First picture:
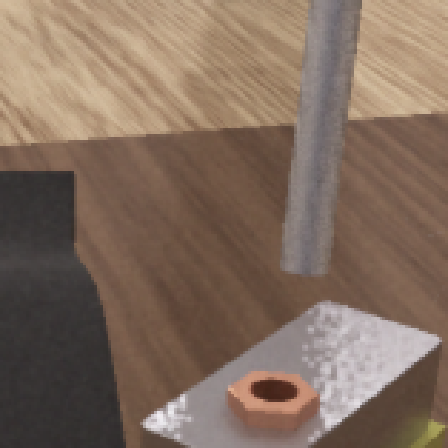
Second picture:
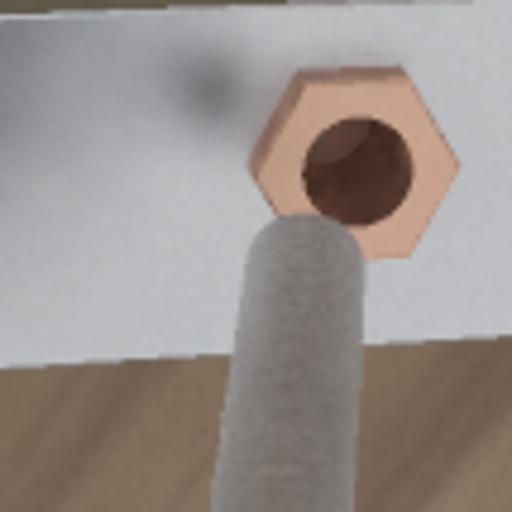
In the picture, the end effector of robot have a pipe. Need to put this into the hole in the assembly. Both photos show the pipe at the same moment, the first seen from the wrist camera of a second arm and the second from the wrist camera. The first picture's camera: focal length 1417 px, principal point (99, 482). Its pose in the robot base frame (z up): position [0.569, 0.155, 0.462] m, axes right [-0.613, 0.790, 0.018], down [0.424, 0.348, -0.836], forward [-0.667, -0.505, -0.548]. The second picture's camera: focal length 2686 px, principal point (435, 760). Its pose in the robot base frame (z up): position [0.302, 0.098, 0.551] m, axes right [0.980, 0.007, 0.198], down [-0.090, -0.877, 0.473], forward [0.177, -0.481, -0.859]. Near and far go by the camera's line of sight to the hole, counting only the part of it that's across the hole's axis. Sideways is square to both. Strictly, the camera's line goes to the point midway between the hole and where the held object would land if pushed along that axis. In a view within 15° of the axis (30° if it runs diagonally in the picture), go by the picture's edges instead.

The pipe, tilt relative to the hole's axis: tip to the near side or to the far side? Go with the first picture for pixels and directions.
Near side
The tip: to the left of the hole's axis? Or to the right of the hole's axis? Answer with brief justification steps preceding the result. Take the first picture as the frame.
Tip at (303, 269), hole at (274, 390)
Gap along the axis ≈ 24.0 mm
Pushed straight in, it lands at (293, 374)
Its miss has a component of 17.2 px right
Scale that way ≈ 4.81 px/mm
Offset = 17.2 / 4.81 = 3.6 mm
So: Right
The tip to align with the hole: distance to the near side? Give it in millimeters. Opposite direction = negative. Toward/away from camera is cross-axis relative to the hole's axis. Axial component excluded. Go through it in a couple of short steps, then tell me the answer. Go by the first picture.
The first picture: tip at (303, 269), hole at (274, 390)
The second picture: tip at (305, 269), hole at (358, 172)
Let g be the gap along the axis, d the offset away from the first picture's camera, and s the offset to the right in the first picture
s ≈ 3.6 mm
In the first picture it looks 24.8 mm out along the axis: 0.87 g + 0.49 d = 24.8
In the second picture it looks -7.7 mm across the axis (right is positive): -1.0 d + 0.02 s = -7.7
Solving: g = 24.1 mm, d = 7.8 mm
So: 7.8
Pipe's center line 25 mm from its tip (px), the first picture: (319, 144)
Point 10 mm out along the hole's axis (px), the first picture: (278, 347)
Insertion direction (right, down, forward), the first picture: [-0.02, 0.84, 0.55]
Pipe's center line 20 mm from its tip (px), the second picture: (295, 377)
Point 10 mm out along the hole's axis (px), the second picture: (378, 205)
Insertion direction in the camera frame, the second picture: [-0.20, -0.47, 0.86]
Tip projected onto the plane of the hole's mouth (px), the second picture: (263, 184)
